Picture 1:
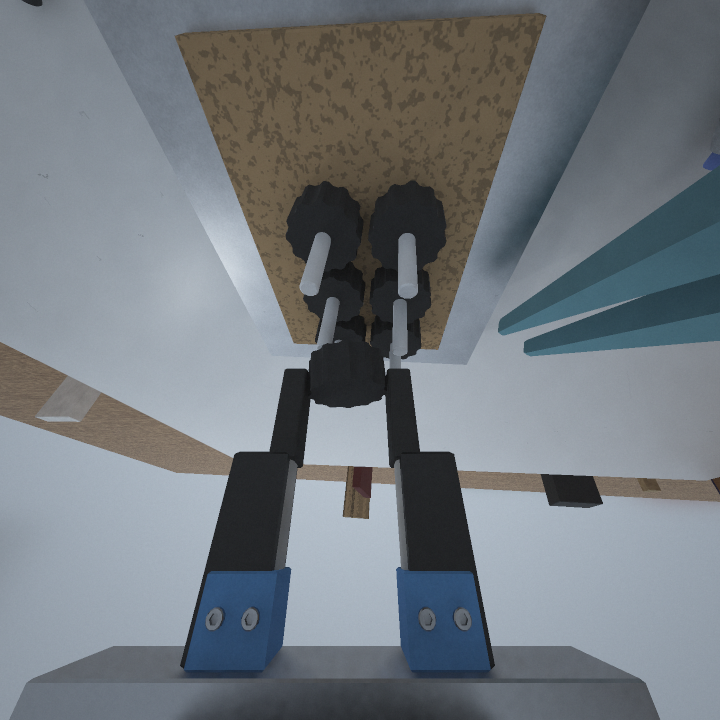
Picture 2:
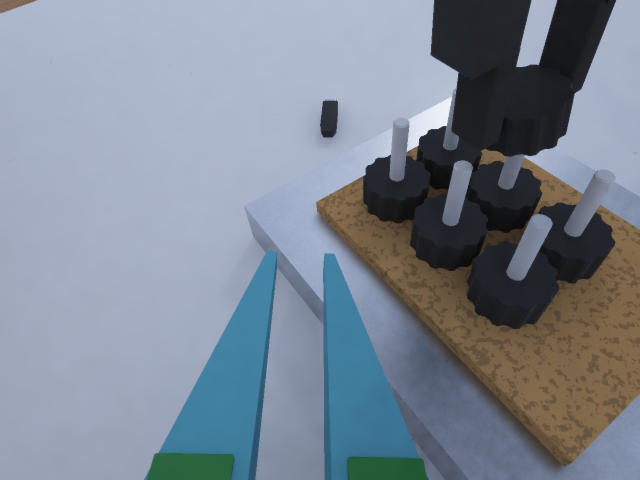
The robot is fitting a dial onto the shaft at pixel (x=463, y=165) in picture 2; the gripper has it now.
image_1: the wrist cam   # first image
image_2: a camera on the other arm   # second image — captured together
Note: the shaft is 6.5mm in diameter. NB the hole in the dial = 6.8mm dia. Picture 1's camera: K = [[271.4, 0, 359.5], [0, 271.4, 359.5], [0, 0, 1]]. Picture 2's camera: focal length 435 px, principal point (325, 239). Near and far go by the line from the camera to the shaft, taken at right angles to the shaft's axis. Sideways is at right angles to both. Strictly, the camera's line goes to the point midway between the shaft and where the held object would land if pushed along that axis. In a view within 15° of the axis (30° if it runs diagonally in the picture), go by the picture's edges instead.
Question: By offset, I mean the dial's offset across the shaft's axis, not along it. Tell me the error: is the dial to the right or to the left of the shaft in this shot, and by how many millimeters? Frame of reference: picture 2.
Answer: To the right, 14 millimeters
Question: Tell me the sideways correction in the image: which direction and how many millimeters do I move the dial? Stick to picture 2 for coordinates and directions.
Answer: Left, 14 mm
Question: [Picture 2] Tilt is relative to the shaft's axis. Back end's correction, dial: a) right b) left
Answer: a
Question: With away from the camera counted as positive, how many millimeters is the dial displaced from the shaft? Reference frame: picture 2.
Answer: 17 mm
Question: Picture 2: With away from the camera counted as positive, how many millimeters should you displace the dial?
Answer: -17 mm
